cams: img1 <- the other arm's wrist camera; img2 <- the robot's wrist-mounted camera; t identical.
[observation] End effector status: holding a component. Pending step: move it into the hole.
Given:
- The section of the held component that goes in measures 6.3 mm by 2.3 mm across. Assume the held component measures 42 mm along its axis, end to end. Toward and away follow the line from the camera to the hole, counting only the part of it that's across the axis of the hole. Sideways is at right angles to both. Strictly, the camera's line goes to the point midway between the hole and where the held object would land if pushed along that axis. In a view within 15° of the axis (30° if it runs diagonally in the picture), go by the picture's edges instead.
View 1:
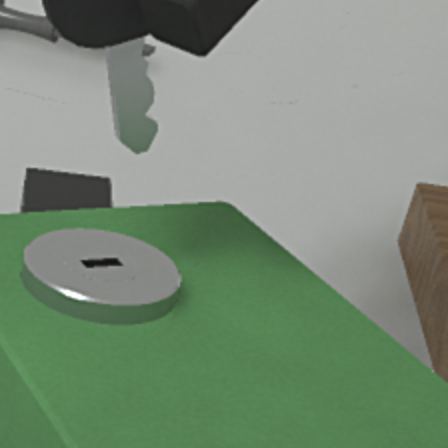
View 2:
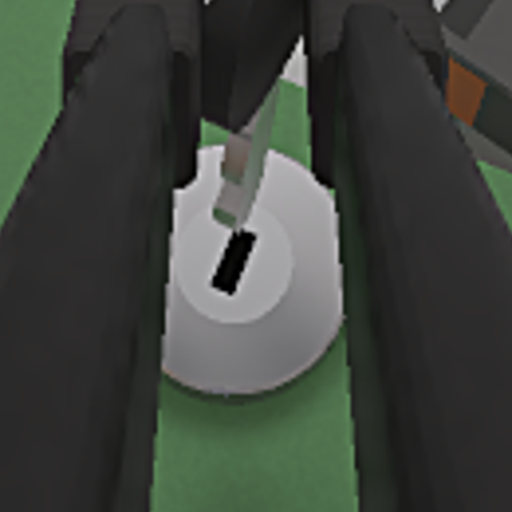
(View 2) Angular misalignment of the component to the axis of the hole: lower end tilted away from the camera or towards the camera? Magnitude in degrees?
Towards, 18°
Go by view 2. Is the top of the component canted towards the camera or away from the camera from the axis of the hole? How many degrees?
Away, 18°
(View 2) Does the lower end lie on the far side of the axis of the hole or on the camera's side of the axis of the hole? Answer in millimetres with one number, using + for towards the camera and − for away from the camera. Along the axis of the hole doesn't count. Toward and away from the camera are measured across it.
3.0
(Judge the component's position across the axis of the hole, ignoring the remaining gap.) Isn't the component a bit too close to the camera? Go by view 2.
Yes
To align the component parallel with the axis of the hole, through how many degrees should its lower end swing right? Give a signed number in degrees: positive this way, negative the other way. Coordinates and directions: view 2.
4
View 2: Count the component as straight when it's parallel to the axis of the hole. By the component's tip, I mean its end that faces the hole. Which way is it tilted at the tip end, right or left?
left
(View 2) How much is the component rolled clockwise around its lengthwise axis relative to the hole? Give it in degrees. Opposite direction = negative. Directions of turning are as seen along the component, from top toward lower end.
4
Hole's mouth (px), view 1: (101, 262)
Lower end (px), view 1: (139, 149)
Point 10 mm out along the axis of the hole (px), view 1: (112, 208)
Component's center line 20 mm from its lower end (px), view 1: (127, 35)
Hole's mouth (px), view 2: (234, 260)
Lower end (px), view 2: (232, 220)
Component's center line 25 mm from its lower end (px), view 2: (267, 31)
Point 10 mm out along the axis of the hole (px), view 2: (236, 226)
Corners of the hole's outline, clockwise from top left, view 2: (235, 225), (258, 235), (233, 296), (209, 286)
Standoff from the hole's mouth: 20.0 mm
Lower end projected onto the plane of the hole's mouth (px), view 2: (227, 290)
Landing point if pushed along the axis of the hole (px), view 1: (116, 260)
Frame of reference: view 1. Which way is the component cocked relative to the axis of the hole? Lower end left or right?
Right
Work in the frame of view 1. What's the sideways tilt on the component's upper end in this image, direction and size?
Left, 14°
